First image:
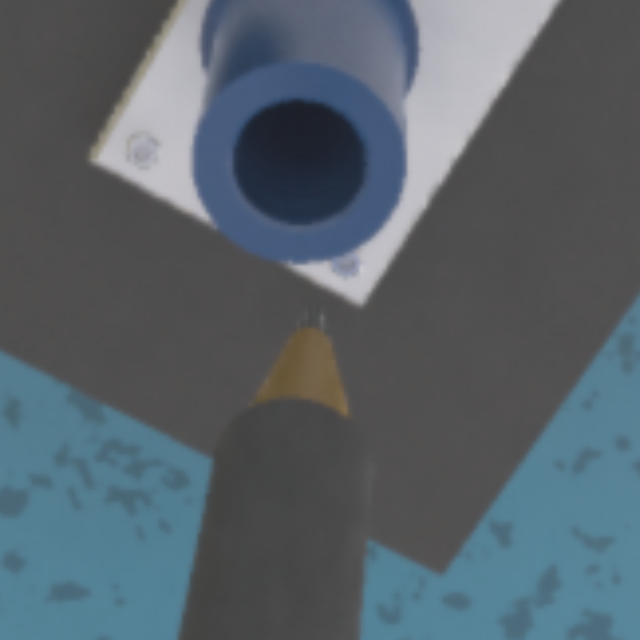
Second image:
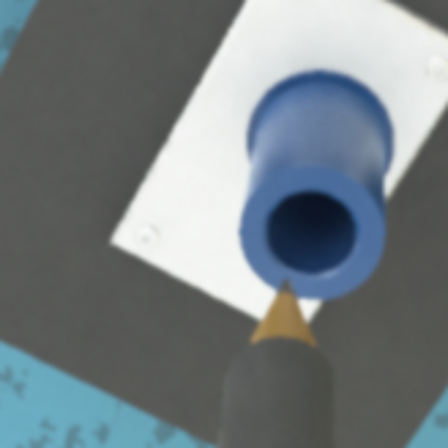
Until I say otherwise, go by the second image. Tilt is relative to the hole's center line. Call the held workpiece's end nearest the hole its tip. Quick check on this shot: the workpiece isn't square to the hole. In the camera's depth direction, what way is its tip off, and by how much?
Away from the camera, 2°
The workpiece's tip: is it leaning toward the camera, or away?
away
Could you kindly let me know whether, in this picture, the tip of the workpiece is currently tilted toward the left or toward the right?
The tip is tilted toward the left.
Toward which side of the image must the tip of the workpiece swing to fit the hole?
Right
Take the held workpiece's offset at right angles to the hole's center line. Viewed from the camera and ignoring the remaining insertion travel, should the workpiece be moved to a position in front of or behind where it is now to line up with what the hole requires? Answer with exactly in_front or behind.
behind
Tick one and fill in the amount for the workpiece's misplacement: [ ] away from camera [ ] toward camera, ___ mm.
Toward camera, 4.7 mm
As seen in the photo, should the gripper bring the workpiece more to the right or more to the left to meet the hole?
It should bring it more to the right.
